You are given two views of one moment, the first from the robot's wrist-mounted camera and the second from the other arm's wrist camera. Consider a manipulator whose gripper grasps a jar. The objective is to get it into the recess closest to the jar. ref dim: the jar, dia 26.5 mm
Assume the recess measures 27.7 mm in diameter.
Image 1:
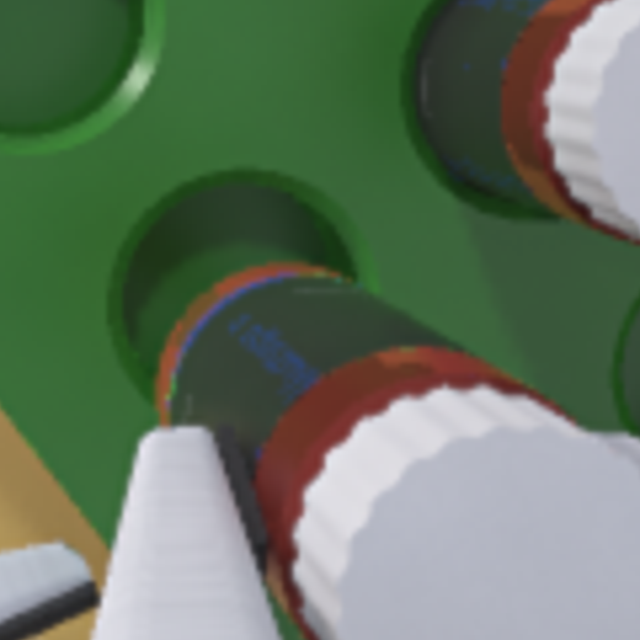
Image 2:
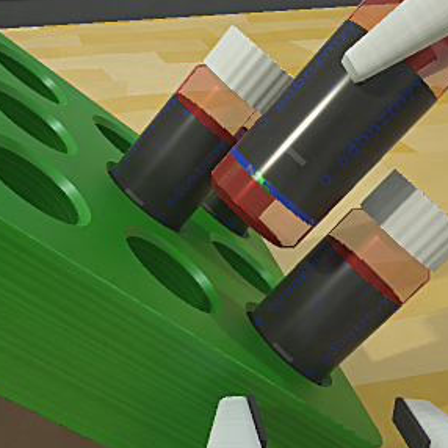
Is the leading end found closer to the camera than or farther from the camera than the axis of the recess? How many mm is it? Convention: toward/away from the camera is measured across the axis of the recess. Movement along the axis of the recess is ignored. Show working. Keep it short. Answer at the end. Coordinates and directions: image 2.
Image 2: leading end at [247, 215], recess at [174, 268]
Image 1: leading end at [280, 386], recess at [243, 304]
Let g be the gap along the axis, d the offset away from image 2's camera, and s the offset to the right in image 2
s ≈ 4.6 mm
In image 2 it looks 20.9 mm out along the axis: 0.96 g + 0.29 d = 20.9
In image 1 it looks 3.5 mm across the axis (down is positive): -0.79 d + 0.61 s = 3.5
Solving: g = 22.0 mm, d = -0.9 mm
So: Closer, 0.9 mm
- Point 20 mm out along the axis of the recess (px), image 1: [278, 338]
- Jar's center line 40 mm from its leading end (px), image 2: [372, 80]
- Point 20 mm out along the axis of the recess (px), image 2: [227, 208]
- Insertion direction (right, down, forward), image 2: [-0.62, 0.70, 0.35]
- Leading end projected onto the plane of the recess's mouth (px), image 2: [187, 281]
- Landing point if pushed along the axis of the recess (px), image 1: [241, 344]
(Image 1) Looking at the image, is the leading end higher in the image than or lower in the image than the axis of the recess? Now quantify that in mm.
Lower, 4.7 mm
